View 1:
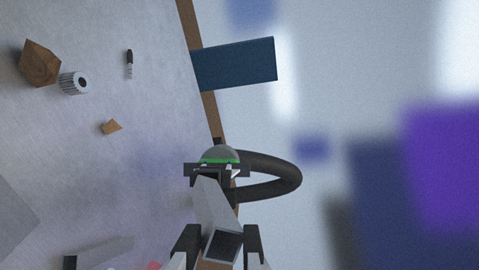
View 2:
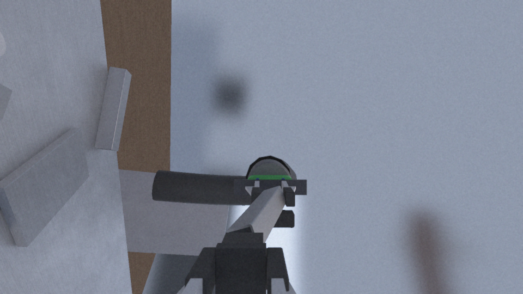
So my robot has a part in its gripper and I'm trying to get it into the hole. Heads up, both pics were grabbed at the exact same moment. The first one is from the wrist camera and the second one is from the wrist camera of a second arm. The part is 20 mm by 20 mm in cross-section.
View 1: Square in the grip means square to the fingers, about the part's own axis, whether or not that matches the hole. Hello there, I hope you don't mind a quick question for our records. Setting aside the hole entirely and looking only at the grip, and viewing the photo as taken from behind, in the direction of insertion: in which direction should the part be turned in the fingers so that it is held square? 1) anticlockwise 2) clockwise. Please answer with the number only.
1
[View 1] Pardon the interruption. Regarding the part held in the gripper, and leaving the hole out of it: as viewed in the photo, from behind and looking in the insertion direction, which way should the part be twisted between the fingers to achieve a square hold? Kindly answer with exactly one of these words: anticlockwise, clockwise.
anticlockwise
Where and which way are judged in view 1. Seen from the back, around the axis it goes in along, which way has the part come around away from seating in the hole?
Clockwise
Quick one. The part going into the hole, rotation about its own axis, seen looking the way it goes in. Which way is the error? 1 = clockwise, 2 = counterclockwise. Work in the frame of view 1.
1
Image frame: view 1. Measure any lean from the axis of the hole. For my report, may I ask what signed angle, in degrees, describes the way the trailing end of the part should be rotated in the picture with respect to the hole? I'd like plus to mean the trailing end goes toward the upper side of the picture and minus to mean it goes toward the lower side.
+6°
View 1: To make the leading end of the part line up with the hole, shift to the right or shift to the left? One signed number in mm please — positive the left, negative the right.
-2
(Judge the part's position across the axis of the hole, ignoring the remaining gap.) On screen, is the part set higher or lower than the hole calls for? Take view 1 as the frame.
lower
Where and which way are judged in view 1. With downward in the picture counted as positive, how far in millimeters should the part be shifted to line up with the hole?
-1 mm
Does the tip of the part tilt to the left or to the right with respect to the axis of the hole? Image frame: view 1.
Left
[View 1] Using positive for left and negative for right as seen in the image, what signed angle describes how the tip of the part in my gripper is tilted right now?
15°
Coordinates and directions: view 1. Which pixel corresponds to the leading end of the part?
(204, 186)
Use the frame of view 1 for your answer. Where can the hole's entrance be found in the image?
(208, 182)
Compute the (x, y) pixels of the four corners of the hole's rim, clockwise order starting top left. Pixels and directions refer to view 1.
(198, 172), (218, 172), (217, 192), (198, 192)
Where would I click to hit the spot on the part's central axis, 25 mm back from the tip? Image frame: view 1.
(207, 196)
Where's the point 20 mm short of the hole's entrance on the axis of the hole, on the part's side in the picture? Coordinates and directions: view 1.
(205, 187)
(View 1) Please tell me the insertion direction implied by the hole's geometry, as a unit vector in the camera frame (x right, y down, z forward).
[0.00, -0.01, 1.00]
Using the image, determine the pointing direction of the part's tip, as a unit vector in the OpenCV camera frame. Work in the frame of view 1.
[-0.26, -0.12, 0.96]
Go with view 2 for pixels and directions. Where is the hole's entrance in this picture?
(244, 250)
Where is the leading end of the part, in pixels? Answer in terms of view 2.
(243, 241)
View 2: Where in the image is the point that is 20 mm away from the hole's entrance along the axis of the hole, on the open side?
(246, 239)
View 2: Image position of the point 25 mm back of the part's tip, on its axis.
(253, 225)
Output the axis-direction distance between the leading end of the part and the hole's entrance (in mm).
14
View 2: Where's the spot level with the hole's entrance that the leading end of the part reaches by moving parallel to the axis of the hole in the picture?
(241, 249)
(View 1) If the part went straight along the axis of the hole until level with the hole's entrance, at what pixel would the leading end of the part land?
(206, 183)
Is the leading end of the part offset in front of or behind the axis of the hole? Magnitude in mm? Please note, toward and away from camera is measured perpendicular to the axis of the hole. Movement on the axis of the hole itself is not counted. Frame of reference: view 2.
1 mm in front
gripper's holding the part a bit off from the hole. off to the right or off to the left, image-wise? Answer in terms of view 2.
to the left
